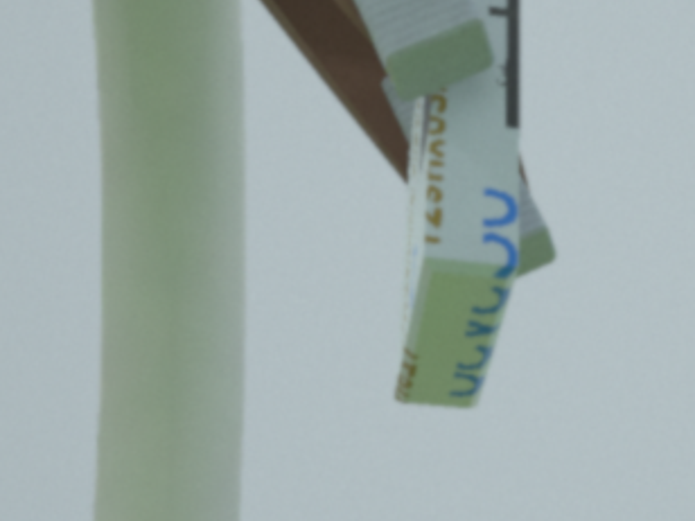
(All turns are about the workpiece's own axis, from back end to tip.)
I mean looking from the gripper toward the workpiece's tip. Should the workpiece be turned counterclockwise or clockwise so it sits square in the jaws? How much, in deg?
21.4° clockwise
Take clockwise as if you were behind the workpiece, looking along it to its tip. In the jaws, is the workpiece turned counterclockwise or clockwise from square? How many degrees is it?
21.4° counterclockwise
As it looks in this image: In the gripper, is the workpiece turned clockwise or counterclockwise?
clockwise
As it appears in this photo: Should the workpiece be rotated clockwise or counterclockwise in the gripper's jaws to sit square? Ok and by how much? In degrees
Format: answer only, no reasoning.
21.4° counterclockwise
